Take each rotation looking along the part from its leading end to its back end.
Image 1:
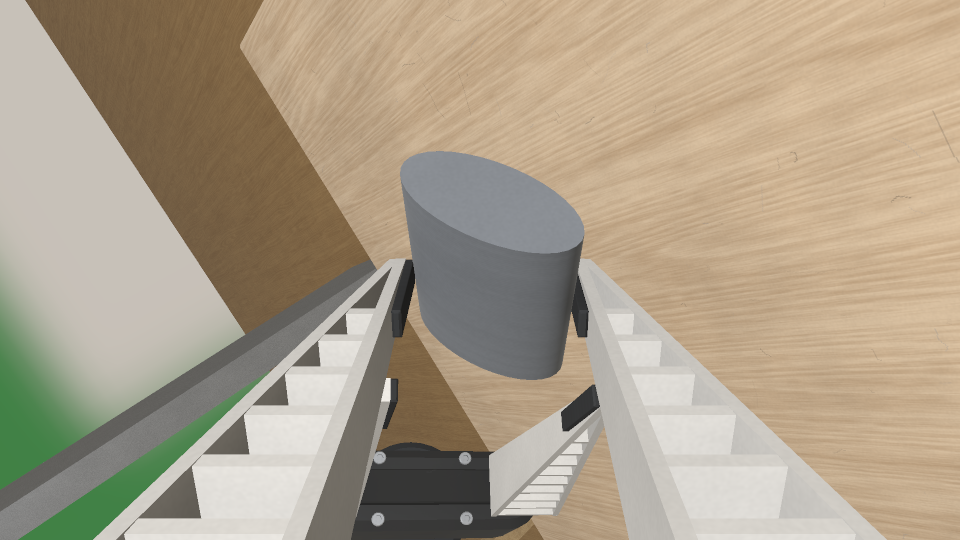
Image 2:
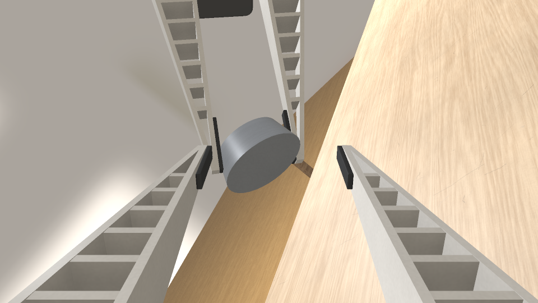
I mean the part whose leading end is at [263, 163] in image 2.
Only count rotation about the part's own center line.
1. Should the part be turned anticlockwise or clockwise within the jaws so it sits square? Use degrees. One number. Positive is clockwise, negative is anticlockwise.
+30
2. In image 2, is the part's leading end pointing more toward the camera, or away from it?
toward
